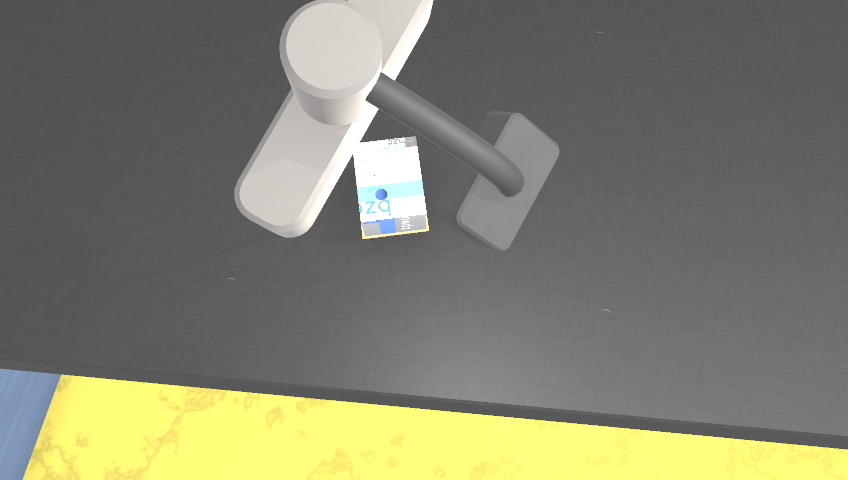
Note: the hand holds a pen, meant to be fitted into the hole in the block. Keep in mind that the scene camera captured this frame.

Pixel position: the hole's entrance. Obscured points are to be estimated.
(381, 194)

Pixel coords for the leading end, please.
(374, 175)

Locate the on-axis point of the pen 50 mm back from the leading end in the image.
(363, 158)

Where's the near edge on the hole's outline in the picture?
(382, 200)

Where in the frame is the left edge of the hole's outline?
(375, 195)

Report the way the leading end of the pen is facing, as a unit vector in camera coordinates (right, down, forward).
[0.09, 0.14, 0.99]

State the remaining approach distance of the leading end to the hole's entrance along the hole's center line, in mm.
32.7 mm

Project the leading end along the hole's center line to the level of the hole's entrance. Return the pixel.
(377, 190)

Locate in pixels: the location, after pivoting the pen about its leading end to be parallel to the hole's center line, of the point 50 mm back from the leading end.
(370, 149)

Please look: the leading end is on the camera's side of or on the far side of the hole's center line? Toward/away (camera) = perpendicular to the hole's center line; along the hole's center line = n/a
far side

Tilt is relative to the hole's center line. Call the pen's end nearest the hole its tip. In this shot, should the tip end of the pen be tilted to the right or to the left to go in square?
It should be tilted to the left.

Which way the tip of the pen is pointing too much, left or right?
It points too much to the right.

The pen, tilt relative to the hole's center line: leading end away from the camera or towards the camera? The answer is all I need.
away

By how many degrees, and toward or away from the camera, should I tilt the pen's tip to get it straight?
7 degrees, toward the camera.
